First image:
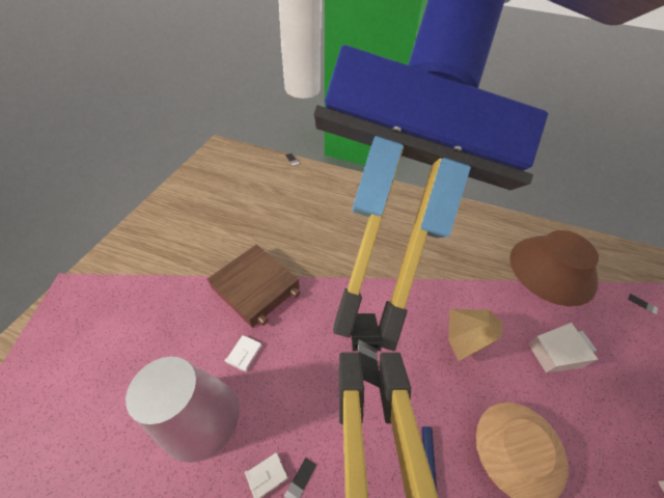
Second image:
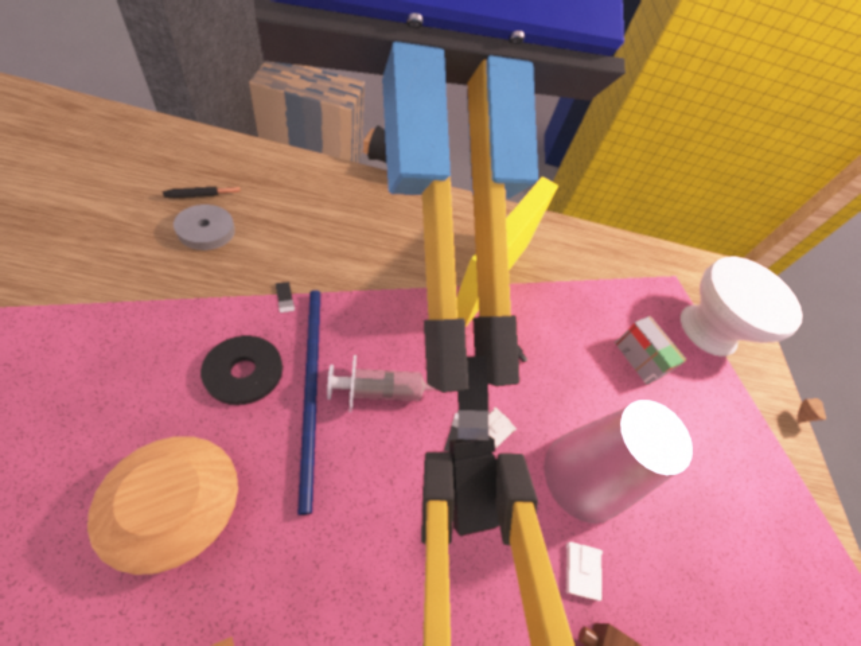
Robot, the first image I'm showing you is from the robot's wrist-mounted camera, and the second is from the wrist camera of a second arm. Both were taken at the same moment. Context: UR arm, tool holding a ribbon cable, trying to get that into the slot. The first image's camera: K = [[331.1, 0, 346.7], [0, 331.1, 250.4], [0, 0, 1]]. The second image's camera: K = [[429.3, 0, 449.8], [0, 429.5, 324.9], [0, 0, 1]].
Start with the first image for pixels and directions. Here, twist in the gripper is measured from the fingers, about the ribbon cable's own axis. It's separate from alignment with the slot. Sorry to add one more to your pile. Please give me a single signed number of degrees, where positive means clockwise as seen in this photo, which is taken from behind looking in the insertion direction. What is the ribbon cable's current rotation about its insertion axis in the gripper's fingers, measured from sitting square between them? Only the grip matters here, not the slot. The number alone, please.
29
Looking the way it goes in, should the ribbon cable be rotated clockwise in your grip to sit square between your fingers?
No
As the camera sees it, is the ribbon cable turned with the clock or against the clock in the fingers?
with
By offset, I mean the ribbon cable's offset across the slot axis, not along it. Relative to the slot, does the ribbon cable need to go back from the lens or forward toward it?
Back from the lens, 1 mm.
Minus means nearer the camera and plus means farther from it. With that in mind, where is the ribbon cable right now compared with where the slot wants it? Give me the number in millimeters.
-1 mm
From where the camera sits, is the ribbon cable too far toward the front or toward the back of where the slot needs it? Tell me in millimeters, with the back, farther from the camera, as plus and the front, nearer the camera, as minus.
-1 mm
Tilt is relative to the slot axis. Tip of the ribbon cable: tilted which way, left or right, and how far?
3° to the right
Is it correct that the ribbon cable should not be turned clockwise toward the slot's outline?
Yes
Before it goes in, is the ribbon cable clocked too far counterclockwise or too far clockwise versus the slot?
clockwise
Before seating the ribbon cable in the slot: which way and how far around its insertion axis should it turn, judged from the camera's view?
counterclockwise 29°
